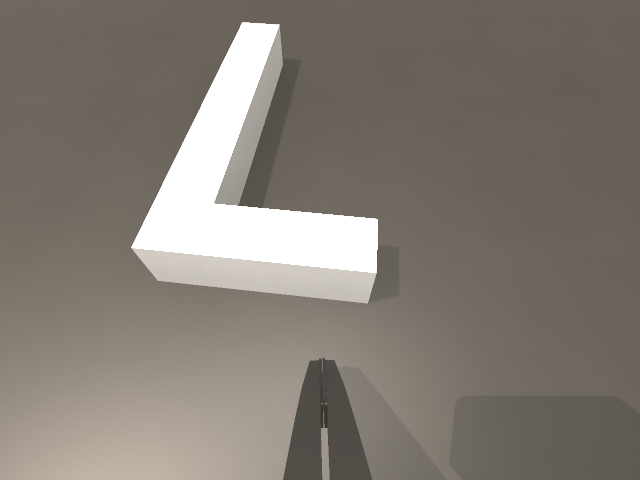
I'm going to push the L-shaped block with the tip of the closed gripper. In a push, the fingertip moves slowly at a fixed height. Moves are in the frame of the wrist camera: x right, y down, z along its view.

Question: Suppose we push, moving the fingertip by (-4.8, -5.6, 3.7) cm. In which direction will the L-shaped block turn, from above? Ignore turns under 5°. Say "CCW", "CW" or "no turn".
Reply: CW
